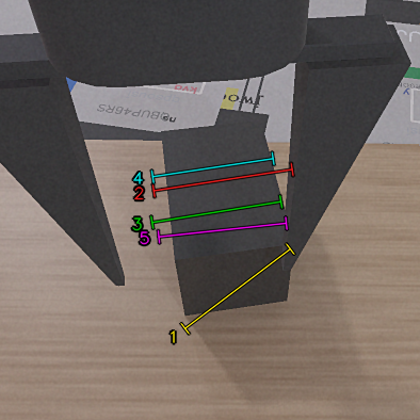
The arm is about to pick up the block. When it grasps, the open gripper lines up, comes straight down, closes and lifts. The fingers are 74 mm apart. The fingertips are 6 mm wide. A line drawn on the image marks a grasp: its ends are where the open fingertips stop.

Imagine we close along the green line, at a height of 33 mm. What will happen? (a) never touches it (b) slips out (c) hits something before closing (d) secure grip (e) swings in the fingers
d
